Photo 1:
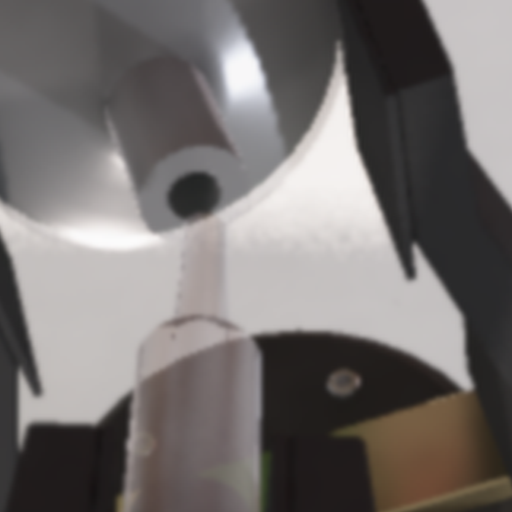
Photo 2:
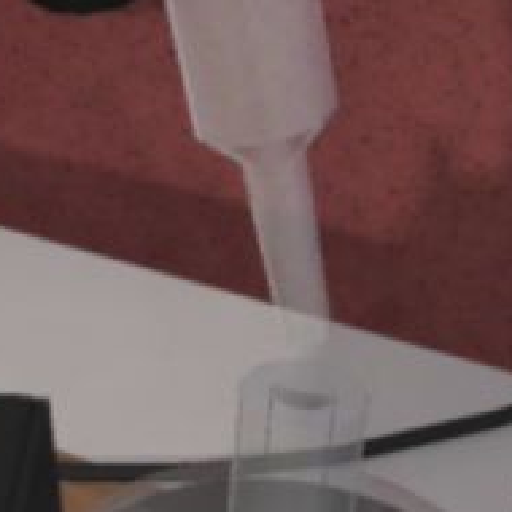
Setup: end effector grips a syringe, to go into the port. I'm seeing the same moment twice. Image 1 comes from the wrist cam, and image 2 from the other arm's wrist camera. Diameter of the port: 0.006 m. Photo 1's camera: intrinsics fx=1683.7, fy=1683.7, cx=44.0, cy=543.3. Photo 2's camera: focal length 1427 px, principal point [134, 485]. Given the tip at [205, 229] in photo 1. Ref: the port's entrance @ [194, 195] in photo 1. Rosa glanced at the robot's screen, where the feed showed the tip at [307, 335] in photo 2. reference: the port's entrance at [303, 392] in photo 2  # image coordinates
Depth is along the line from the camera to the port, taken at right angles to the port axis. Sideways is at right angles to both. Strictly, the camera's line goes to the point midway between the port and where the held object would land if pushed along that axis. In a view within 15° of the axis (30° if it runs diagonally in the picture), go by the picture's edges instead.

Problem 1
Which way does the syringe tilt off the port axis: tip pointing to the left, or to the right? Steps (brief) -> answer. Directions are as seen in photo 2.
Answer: Tip at [307, 335]
20 mm back along its center line: [266, 121]
If it were straight, that would be at [331, 119]
The difference has a component of 64.9 px to the left
At about 12.32 px/mm, that's 64.9 / 12.32 = 5.3 mm
Its rear end leans asin(5.3 / 20) = 15° that way, so its tip points to the right
Final answer: right
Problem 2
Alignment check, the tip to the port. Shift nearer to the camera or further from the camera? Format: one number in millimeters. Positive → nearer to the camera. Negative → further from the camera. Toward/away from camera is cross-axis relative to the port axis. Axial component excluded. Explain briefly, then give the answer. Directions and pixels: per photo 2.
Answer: Photo 2: tip at [307, 335], port at [303, 392]
Photo 1: tip at [205, 229], port at [194, 195]
Let g be the gap along the axis, d the offset away from photo 2's camera, and s the offset to the right in photo 2
s ≈ -0.2 mm
In photo 2 it looks 5.0 mm out along the axis: 0.86 g + 0.52 d = 5.0
In photo 1 it looks 3.6 mm out along the axis: 0.6 g - 0.8 d + 0.1 s = 3.6
Solving: g = 5.9 mm, d = -0.1 mm
Final answer: -0.1
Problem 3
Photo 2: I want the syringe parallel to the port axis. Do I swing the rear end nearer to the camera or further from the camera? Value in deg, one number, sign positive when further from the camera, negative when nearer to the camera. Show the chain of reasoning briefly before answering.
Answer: If it were straight, the syringe would be seen about 61° from end-on
It's seen about 63° from end-on
Its rear end leans 63 - 61 = 2° further from the camera, so its tip points nearer to the camera
Final answer: -2
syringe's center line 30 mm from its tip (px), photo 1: [194, 435]
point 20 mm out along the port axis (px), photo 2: [326, 187]
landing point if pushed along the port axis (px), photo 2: [301, 392]
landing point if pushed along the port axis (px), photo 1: [192, 197]
